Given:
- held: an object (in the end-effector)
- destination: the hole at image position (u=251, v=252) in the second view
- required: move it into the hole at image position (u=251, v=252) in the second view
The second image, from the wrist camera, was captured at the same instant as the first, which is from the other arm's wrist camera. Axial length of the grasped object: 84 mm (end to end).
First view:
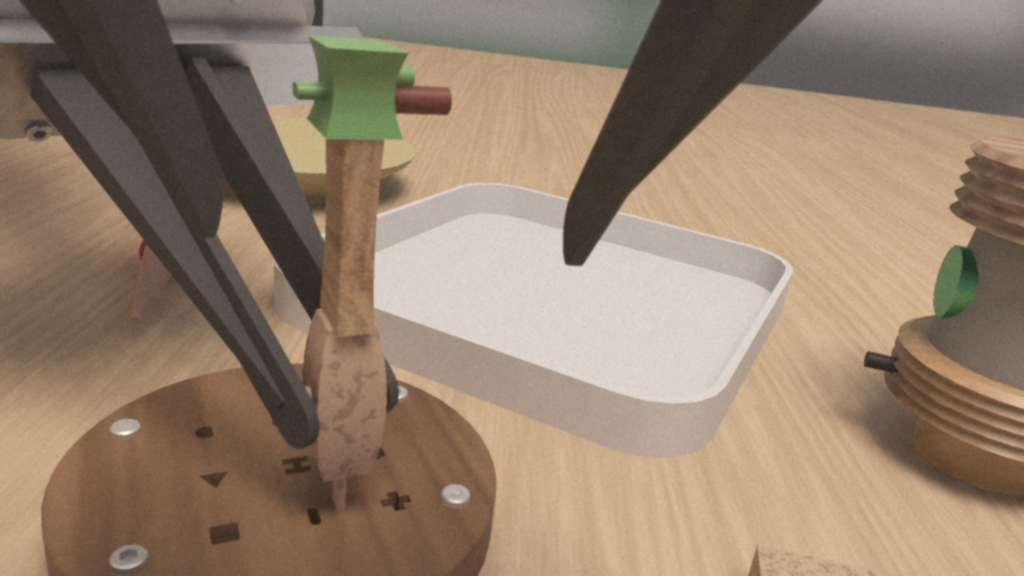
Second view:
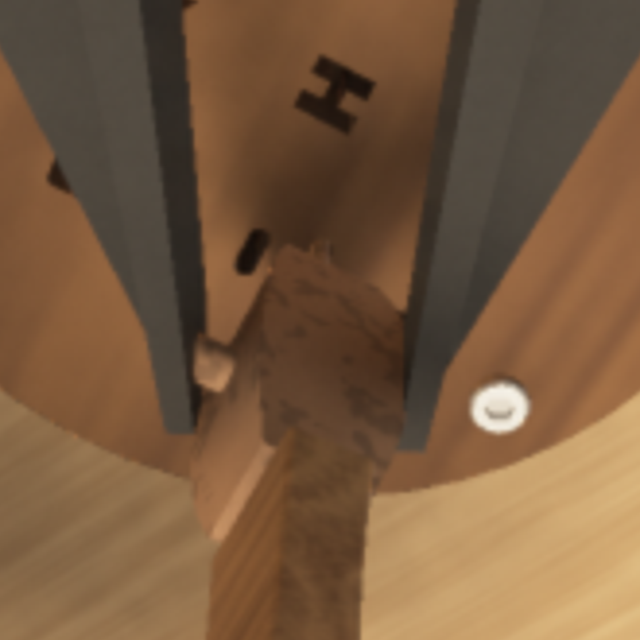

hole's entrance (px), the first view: [314, 516]
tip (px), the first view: [339, 503]
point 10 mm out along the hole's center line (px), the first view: [315, 471]
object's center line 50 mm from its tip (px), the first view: [348, 256]
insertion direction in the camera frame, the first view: [-0.12, 0.92, 0.38]
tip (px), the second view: [314, 259]
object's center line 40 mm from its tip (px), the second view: [290, 526]
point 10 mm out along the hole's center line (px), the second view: [242, 305]
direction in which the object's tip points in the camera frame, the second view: [-0.07, -0.57, 0.82]
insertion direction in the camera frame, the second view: [-0.07, -0.57, 0.82]
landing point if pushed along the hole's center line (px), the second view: [314, 259]
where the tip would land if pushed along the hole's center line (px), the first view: [339, 504]
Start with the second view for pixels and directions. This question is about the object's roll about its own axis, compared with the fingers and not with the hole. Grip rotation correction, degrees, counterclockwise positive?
+23°
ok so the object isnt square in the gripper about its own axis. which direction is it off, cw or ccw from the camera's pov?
cw
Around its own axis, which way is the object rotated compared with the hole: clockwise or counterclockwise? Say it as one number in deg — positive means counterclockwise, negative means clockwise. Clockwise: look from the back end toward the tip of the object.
0
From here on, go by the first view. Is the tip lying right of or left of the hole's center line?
right
